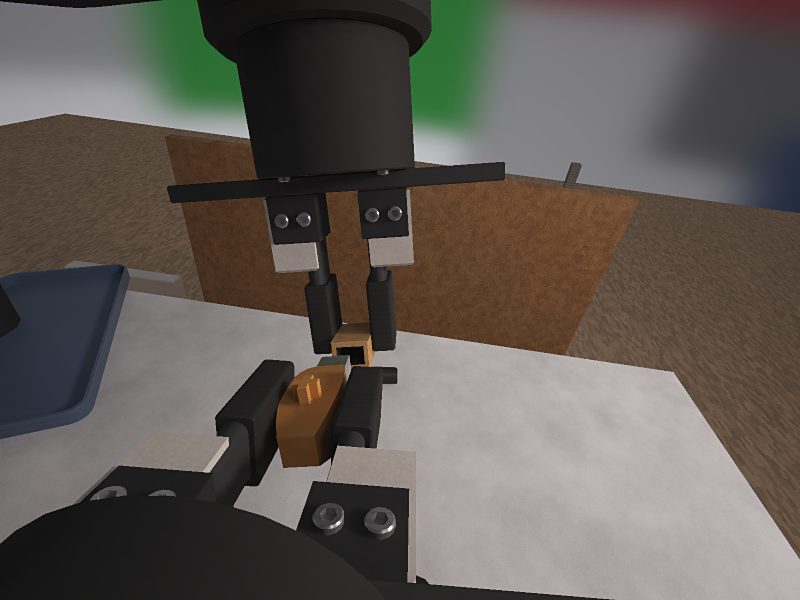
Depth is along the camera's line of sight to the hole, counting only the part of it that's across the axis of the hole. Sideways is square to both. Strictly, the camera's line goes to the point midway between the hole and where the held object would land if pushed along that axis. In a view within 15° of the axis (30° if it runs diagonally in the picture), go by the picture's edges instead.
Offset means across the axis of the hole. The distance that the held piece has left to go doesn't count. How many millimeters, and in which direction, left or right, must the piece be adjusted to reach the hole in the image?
3.2 mm, right

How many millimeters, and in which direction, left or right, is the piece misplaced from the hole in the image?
3.2 mm, left

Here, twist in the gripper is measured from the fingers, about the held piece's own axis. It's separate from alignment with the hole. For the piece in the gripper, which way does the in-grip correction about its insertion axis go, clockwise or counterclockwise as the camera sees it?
clockwise

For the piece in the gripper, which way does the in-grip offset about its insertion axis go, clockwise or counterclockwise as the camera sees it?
counterclockwise

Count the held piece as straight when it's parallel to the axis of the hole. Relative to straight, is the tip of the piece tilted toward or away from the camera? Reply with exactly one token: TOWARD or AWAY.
TOWARD

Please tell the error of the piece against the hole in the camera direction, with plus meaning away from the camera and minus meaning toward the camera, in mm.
+1.6 mm
